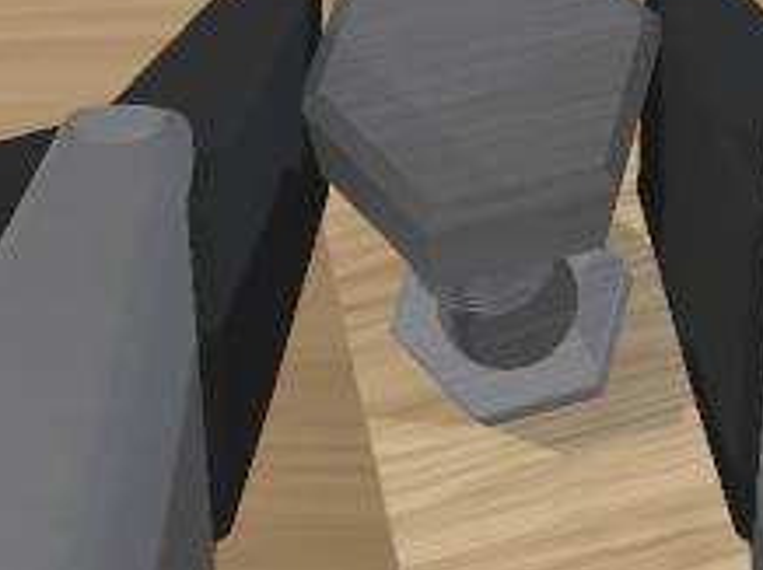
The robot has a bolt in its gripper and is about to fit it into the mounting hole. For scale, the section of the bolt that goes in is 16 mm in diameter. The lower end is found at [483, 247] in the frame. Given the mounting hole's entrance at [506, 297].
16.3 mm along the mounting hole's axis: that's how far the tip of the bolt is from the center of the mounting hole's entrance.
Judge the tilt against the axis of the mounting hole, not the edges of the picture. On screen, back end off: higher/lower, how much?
Higher, 7°
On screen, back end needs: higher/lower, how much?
Lower, 7°
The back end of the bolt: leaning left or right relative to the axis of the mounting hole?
Right
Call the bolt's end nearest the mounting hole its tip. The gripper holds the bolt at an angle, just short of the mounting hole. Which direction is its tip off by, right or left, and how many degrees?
Left, 9 degrees
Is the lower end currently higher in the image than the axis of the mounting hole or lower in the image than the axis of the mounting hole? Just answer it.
Higher
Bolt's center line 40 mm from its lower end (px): [482, 89]
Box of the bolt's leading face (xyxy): [414, 183, 550, 313]
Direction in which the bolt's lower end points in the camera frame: [0.00, 0.39, 0.92]
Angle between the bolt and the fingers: 43 degrees
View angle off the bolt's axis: 18 degrees
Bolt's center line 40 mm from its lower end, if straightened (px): [400, 147]
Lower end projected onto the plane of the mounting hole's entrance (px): [505, 274]
